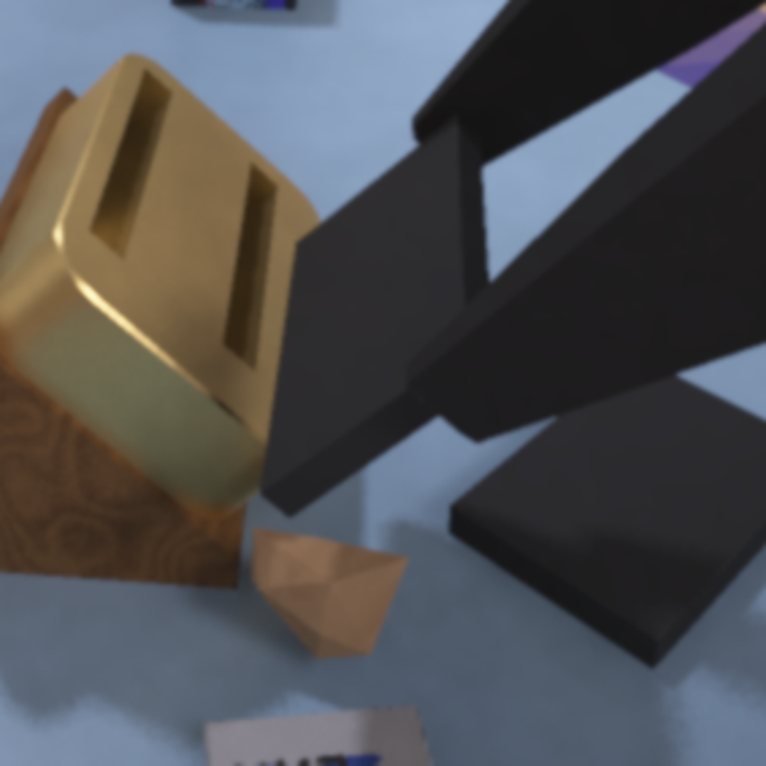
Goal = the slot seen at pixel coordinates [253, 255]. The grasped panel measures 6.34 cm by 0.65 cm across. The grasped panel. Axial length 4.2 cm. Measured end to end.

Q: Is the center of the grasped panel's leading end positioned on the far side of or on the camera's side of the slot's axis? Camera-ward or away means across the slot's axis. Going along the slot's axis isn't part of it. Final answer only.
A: Camera's side
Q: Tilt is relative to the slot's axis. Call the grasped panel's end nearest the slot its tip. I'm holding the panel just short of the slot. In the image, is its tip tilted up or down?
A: Up
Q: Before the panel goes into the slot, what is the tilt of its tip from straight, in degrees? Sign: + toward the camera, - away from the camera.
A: -4°
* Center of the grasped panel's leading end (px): [292, 365]
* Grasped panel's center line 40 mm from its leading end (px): [463, 236]
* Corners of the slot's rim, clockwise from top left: [251, 161], [277, 185], [255, 372], [222, 343]
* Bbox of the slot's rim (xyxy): [222, 161, 277, 372]
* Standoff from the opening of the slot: 9.4 mm
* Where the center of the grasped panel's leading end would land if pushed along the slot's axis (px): [254, 395]
